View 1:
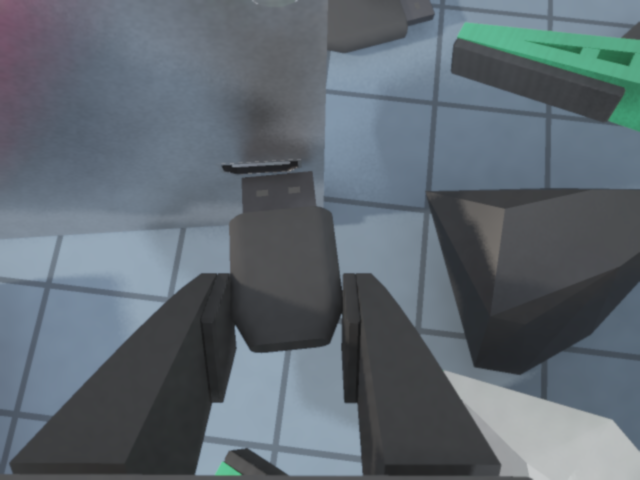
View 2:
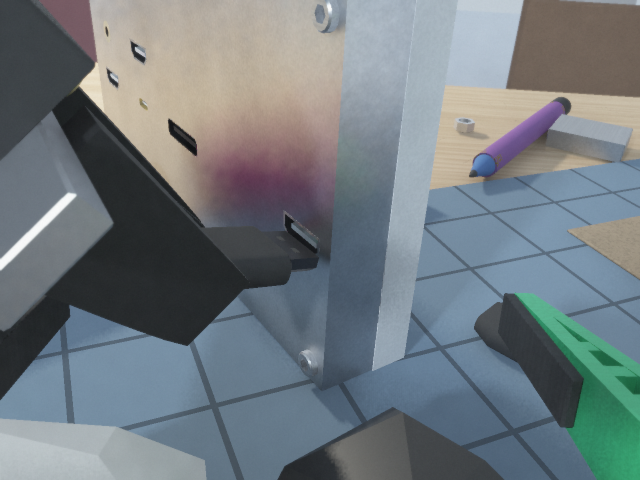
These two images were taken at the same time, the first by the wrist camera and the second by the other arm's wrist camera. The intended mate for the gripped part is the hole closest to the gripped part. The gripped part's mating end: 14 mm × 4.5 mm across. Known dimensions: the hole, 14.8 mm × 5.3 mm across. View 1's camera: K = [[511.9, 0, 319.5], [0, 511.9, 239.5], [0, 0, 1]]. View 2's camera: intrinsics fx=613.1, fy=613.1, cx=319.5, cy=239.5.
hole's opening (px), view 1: (260, 168)
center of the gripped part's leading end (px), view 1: (278, 179)
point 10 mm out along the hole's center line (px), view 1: (262, 216)
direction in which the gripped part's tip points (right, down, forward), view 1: [-0.10, -0.88, 0.46]
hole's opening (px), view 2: (300, 236)
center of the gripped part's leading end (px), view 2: (300, 252)
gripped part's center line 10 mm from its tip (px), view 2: (264, 254)
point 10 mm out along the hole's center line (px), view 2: (263, 246)
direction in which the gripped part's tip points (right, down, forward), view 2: [0.78, -0.04, 0.63]
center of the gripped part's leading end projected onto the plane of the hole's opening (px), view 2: (307, 250)
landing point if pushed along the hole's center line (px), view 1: (277, 171)
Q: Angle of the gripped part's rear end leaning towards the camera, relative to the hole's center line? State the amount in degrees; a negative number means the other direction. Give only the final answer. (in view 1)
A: 14
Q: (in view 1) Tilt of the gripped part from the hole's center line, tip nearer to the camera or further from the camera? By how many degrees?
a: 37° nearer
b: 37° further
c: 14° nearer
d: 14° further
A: d
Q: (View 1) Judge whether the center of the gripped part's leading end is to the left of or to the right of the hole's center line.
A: right
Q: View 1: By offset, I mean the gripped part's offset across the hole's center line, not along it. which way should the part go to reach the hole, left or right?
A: left
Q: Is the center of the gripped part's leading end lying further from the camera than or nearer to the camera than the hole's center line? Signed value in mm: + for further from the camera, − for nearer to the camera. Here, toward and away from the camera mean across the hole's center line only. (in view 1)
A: 1.9
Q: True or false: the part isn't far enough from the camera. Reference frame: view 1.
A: False
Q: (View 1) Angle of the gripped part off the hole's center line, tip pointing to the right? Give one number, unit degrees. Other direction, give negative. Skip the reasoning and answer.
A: -1
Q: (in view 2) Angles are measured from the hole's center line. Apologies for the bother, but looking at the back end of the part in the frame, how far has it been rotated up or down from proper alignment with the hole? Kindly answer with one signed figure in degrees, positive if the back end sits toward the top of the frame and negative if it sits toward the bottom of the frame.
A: +10°
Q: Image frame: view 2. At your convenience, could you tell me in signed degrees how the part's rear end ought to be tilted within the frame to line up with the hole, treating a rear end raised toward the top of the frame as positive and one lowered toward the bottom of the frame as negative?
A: -10°
